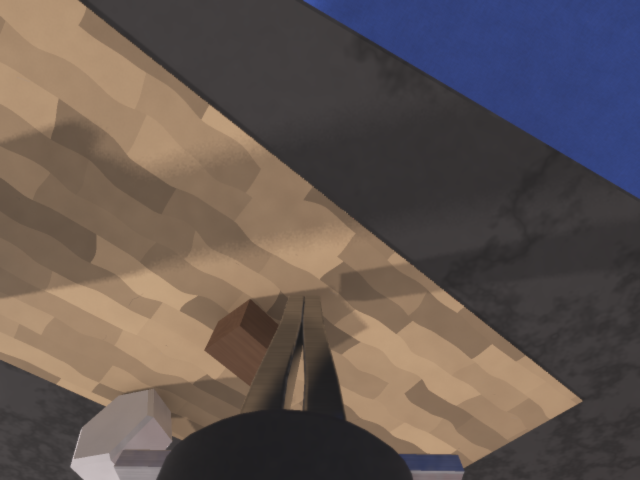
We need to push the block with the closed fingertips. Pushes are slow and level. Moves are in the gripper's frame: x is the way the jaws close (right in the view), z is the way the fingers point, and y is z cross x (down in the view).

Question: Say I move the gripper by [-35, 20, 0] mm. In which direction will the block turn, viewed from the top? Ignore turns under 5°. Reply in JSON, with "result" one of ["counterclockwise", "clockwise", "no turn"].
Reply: {"result": "counterclockwise"}
